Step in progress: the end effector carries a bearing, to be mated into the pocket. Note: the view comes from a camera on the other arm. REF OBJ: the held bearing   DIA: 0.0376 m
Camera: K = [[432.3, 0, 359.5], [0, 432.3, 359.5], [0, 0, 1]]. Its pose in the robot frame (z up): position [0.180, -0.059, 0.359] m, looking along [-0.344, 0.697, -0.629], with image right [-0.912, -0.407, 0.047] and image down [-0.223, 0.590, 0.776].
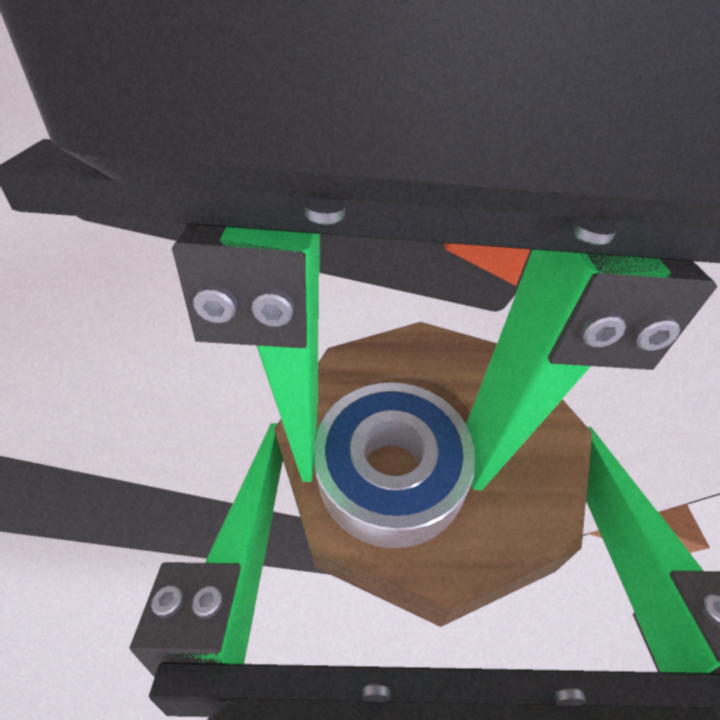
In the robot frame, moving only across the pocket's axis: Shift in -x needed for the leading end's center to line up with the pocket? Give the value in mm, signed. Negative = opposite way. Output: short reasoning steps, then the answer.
Move right ≈ 3.4 mm, along [-0.89, -0.41, 0.22]
Move away from the camera ≈ 16.0 mm, along [-0.22, -0.05, -0.97]
x: 3.4 × -0.89 + 16.0 × -0.22 = -6.5 mm
Answer: 6.5

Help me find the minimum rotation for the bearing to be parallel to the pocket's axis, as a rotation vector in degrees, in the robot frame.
[2, 1, -1]

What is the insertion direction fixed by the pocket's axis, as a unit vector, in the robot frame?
[-0.41, 0.91, 0.05]

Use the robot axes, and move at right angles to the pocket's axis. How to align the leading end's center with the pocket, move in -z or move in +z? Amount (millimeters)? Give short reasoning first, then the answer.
Move right ≈ 3.4 mm, along [-0.89, -0.41, 0.22]
Move away from the camera ≈ 16.0 mm, along [-0.22, -0.05, -0.97]
z: 3.4 × 0.22 + 16.0 × -0.97 = -14.8 mm
Answer: -z, 14.8 mm

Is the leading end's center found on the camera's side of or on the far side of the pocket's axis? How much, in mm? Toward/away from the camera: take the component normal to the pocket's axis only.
Camera's side, 16.0 mm

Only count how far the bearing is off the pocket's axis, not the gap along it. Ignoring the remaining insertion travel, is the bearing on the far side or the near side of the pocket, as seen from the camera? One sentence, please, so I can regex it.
It is on the near side.

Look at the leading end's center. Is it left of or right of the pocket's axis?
Left

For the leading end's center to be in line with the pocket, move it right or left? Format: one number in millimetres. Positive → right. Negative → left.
3.4

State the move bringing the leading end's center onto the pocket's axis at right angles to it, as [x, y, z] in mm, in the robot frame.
[-6.6, -2.1, -14.8]

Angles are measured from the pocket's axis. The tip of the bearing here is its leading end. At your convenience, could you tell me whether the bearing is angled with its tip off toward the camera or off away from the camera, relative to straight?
Away
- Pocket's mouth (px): (409, 427)
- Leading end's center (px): (391, 470)
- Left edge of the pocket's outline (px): (343, 418)
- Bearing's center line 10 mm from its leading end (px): (393, 452)
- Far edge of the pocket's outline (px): (416, 376)
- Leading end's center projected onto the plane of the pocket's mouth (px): (390, 477)
